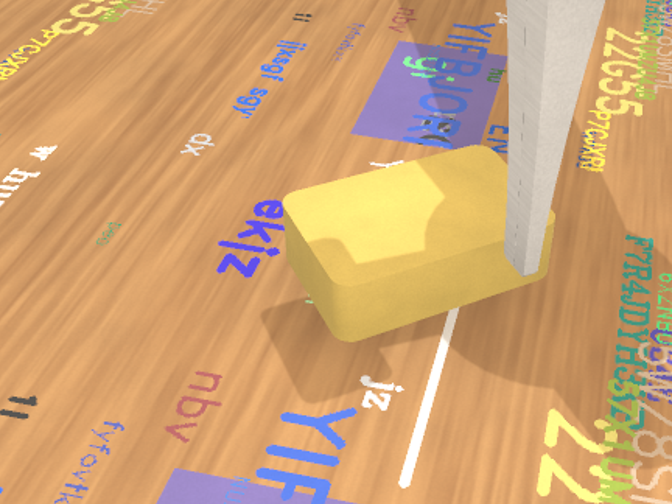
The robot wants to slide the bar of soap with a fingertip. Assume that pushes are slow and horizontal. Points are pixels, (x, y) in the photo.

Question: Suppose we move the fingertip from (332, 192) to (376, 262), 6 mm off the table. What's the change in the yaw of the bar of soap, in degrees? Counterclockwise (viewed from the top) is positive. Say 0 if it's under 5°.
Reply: 29
